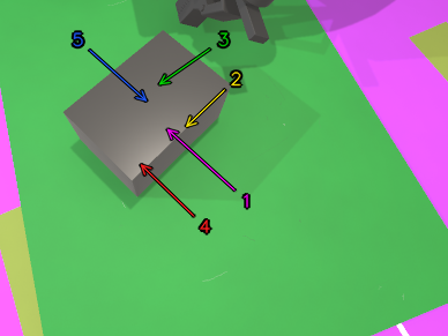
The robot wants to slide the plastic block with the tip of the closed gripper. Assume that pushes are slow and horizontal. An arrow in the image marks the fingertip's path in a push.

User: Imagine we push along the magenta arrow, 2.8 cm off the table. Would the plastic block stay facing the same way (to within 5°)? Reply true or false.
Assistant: true
